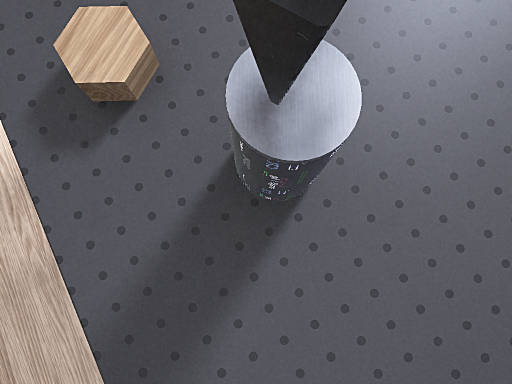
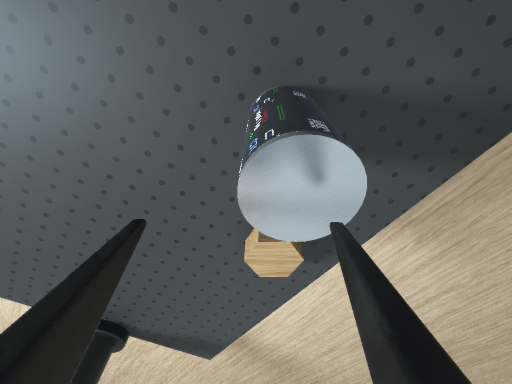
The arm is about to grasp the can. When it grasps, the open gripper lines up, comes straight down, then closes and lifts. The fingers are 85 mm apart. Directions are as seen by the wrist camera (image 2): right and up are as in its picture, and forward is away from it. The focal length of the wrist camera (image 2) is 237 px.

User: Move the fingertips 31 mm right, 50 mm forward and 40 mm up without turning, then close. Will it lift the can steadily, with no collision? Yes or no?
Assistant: Yes

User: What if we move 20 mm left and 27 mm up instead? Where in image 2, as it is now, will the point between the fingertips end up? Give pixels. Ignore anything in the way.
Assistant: (194, 165)

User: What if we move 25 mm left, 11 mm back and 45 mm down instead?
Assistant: (175, 335)

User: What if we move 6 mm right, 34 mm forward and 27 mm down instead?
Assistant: (252, 260)
